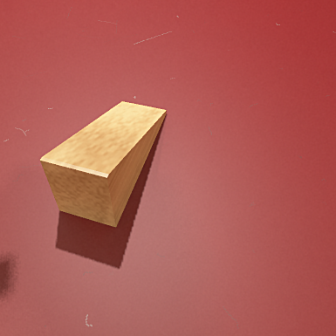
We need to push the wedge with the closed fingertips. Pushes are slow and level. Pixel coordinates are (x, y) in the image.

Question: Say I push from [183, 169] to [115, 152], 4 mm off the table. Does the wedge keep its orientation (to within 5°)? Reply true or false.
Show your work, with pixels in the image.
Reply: In the image, it goes mostly left.
The center of mass is at [108, 155]. Projected to the push's height, it's at [110, 167].
The push's line passes above the center of mass.
Pushing left, above the center of mass, turns it counterclockwise.
Answer: false
